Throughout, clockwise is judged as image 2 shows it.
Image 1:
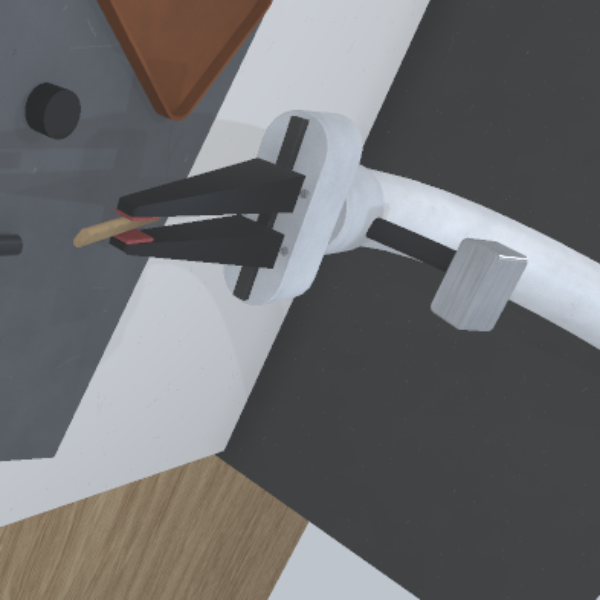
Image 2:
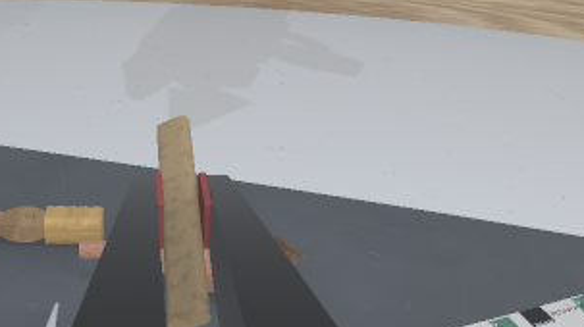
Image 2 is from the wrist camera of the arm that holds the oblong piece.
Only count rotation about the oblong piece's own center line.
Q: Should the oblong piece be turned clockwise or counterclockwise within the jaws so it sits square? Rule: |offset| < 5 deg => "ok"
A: Clockwise
